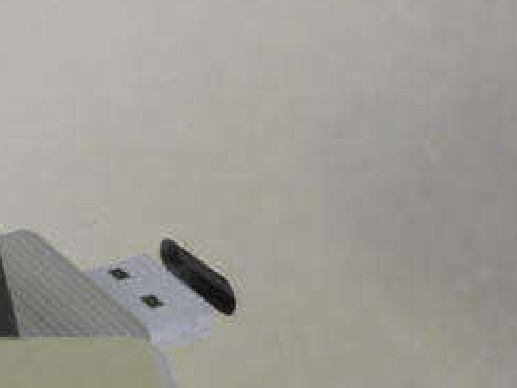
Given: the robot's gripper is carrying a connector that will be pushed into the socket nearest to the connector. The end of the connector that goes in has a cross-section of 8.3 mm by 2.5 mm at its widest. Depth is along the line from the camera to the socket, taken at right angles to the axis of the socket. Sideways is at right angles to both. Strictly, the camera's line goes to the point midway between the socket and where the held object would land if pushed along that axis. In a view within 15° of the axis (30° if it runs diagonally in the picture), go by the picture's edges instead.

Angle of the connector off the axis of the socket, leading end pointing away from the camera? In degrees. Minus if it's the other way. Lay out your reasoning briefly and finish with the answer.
Leading end at (176, 292)
10 mm back along its center line: (47, 330)
If it were straight, that would be at (50, 337)
The difference has a component of 0.9 px farther from the camera
At about 7.6 px/mm, that's 0.9 / 7.6 = 0.1 mm
Its tail end leans asin(0.1 / 10) = 1° that way, so its leading end points closer to the camera
Final answer: -1

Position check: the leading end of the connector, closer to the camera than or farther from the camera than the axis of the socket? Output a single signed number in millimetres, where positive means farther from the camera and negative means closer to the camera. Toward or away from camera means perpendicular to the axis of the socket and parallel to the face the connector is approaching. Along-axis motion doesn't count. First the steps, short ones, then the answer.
Leading end at (176, 292), socket at (197, 276)
Gap along the axis ≈ 10.7 mm
Pushed straight in, it lands at (301, 248)
Its miss has a component of 107.0 px closer to the camera
Scale that way ≈ 8.08 px/mm
Offset = 107.0 / 8.08 = 13.2 mm
Final answer: -13.2

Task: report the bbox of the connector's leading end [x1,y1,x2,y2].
[139, 252, 215, 334]

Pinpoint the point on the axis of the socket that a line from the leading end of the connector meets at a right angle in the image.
(79, 318)
